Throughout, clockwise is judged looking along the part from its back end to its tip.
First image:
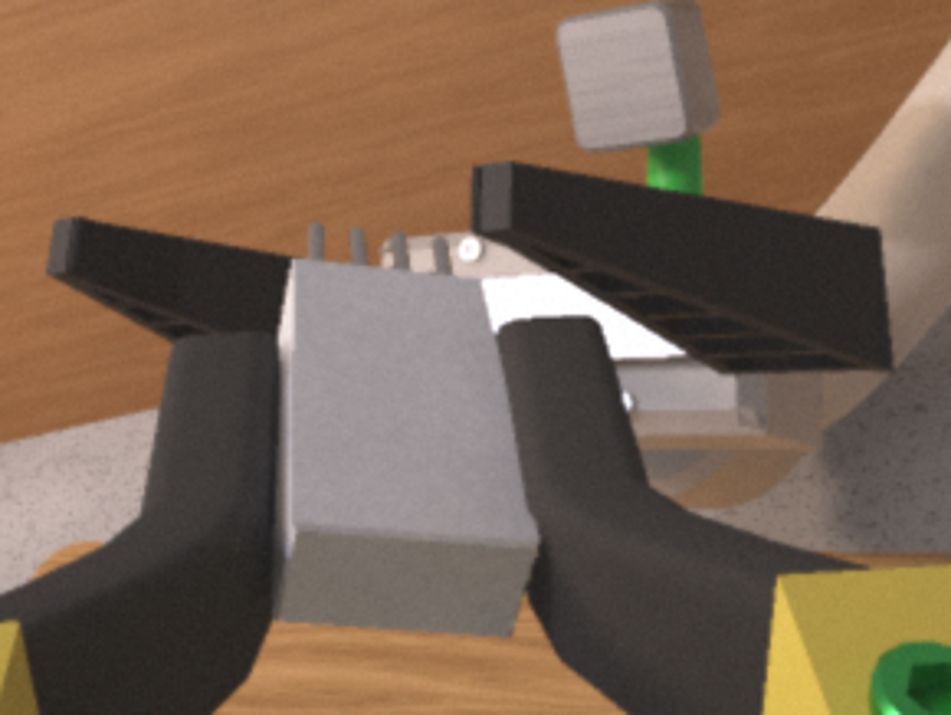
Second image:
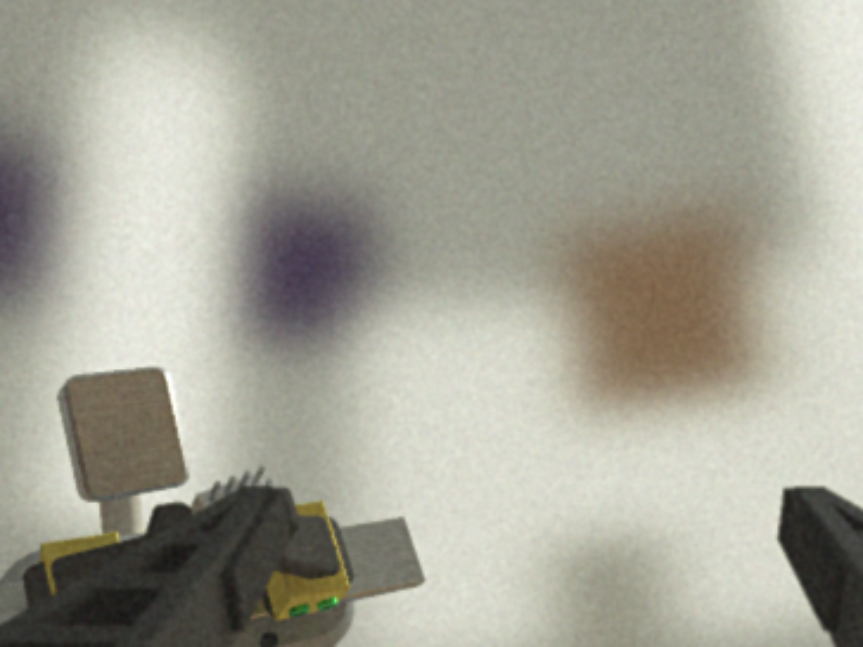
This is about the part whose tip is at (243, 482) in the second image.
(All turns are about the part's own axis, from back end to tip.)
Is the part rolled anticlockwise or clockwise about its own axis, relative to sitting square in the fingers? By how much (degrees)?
12.5 degrees clockwise
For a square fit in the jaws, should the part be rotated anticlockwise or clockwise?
Anticlockwise
